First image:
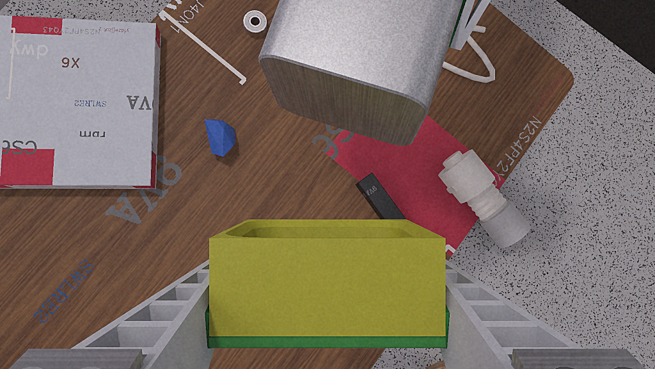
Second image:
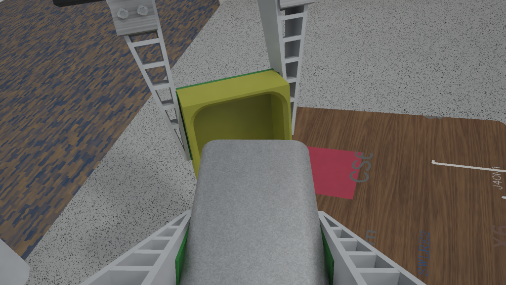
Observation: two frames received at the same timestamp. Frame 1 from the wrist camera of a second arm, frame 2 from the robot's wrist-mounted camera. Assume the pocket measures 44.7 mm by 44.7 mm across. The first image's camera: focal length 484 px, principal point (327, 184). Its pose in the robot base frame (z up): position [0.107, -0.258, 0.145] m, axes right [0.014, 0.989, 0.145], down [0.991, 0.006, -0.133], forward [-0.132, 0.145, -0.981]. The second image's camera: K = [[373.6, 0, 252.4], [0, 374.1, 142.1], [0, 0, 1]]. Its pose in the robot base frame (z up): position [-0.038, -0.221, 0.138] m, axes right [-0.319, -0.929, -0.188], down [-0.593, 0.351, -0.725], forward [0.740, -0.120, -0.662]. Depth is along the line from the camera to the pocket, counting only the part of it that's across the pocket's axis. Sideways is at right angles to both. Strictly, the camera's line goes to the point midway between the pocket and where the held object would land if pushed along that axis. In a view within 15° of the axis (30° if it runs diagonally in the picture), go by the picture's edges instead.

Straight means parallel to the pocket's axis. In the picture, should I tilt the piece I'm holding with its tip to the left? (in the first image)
No
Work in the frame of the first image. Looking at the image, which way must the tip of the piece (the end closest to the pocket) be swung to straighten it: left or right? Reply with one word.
right
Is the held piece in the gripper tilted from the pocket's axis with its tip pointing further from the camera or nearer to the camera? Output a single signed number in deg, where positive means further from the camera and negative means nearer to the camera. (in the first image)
-9.4
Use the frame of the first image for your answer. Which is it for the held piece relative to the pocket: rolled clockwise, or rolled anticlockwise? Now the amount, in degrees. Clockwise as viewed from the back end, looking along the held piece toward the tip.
4.1° clockwise
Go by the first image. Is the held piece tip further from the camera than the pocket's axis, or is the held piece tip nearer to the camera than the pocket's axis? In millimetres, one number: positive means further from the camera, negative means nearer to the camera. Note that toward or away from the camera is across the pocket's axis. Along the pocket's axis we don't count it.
-2.1
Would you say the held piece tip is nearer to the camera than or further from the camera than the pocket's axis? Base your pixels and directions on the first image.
nearer
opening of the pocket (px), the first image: (327, 227)
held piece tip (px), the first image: (341, 107)
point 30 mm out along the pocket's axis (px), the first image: (327, 115)
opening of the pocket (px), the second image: (243, 142)
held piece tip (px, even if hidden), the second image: (255, 177)
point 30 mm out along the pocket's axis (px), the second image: (262, 176)
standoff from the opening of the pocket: 31.8 mm
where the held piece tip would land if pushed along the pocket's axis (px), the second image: (235, 140)
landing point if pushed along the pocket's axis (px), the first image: (341, 227)
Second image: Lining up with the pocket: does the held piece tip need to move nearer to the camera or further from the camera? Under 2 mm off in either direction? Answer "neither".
further
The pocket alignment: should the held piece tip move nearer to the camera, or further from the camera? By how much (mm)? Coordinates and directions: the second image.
3.2 mm further
